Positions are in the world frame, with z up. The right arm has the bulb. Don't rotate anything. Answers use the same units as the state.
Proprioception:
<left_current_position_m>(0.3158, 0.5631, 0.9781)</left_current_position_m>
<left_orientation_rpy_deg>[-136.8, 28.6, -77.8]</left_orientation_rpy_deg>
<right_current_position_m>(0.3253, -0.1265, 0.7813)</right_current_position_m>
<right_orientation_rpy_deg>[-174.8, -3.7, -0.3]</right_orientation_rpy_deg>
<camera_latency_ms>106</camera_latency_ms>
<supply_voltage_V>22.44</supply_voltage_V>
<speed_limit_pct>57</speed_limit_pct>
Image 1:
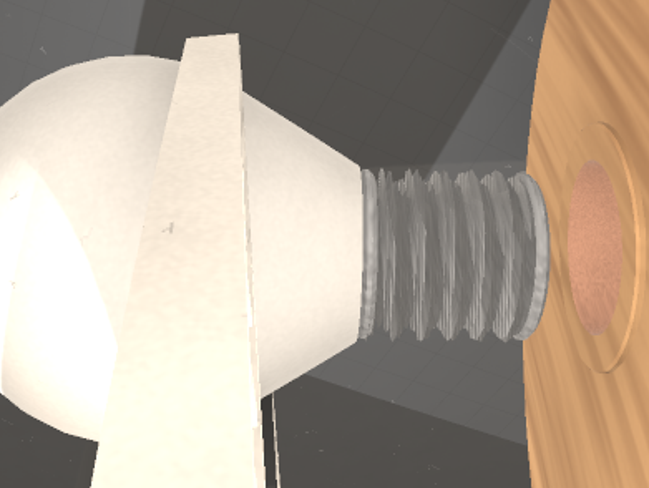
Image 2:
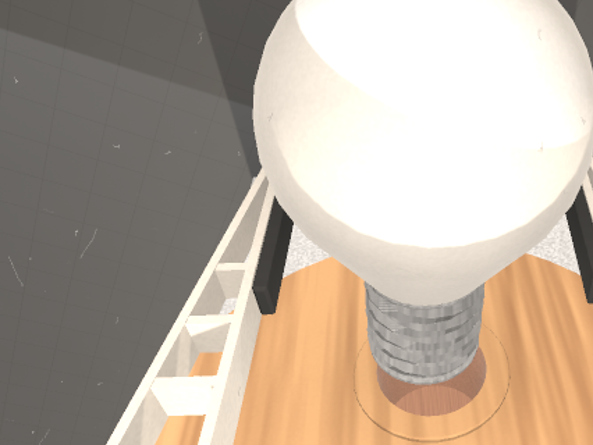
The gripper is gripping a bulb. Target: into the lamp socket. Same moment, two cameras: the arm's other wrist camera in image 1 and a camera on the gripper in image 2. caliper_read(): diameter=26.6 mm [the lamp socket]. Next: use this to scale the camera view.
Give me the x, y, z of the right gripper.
(0.3253, -0.1265, 0.7813)

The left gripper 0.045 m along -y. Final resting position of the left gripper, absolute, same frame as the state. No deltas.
(0.3158, 0.5181, 0.9781)
